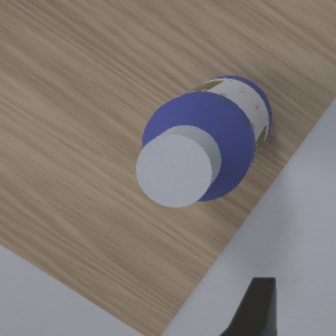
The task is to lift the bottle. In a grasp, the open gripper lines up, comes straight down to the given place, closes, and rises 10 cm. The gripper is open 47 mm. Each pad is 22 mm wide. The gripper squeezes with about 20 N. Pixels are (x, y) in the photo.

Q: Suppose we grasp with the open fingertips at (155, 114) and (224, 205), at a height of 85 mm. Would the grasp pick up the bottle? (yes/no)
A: yes
